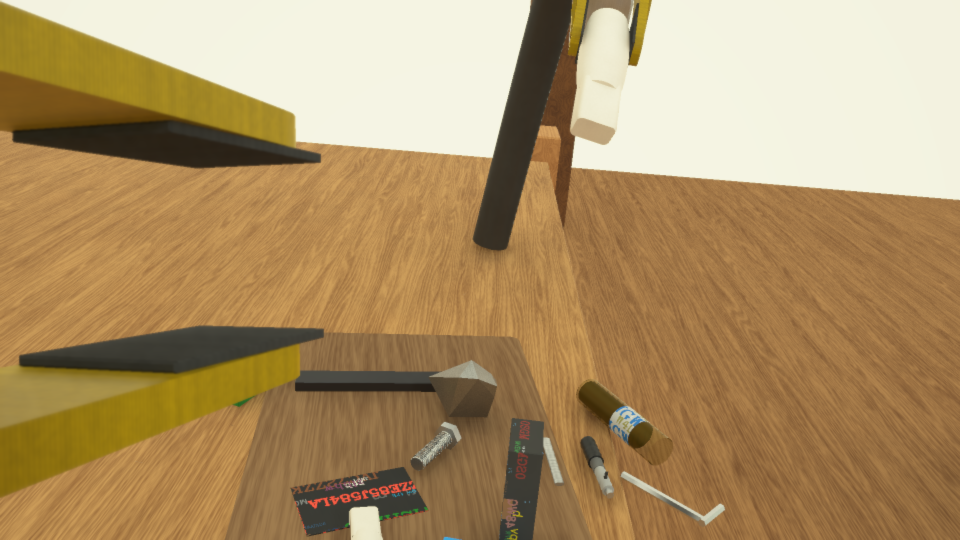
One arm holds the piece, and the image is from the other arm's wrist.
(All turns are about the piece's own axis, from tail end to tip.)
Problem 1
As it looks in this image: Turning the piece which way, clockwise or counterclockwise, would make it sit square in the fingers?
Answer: counterclockwise
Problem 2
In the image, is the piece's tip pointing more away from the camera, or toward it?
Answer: toward
